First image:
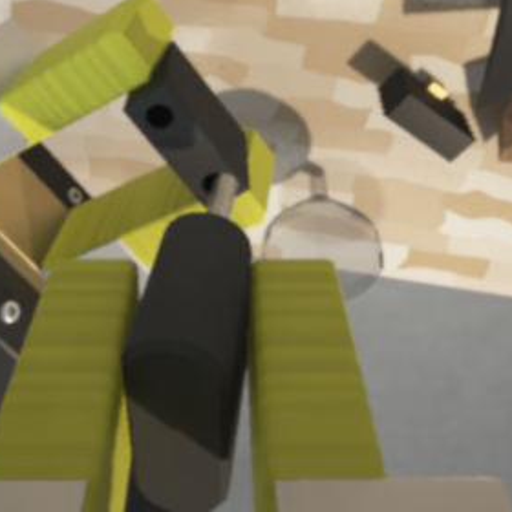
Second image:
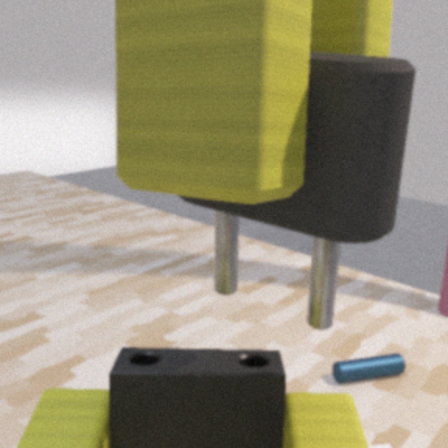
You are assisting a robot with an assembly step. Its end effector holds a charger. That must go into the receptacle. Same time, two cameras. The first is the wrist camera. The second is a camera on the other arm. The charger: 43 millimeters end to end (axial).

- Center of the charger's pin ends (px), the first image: (226, 220)
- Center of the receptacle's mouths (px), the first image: (188, 152)
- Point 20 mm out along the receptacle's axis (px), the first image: (182, 212)
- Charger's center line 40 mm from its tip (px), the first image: (179, 422)
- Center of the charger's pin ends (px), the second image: (270, 307)
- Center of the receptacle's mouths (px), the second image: (199, 359)
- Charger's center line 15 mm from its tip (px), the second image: (274, 227)
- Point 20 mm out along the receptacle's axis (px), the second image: (201, 247)
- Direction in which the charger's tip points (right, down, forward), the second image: [-0.02, 0.94, 0.35]
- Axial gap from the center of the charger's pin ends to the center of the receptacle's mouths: 9.5 mm
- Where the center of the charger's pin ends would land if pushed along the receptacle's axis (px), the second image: (268, 358)
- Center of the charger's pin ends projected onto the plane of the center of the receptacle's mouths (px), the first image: (225, 191)
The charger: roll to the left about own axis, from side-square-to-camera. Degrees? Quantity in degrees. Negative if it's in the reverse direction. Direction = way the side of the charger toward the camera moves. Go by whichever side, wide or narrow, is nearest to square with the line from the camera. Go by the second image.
29
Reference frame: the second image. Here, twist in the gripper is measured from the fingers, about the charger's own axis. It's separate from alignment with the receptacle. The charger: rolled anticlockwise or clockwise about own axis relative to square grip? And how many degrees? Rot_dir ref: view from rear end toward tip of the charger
Anticlockwise, 1°
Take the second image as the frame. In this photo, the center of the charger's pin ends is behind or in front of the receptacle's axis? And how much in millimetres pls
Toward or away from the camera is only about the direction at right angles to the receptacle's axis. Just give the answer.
Behind, 1.2 mm
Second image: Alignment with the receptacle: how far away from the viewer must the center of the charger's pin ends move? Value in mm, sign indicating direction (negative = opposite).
-1.2
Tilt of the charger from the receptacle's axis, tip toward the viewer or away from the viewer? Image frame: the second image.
Away
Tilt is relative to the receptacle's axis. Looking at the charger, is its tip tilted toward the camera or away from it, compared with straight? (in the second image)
away
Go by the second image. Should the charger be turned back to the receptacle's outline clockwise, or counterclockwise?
counterclockwise
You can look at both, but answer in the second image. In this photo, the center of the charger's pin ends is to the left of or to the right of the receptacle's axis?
Right
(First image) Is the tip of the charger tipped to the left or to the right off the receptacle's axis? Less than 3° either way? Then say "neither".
Right
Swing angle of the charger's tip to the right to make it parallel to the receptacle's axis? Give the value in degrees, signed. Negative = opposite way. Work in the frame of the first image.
-9
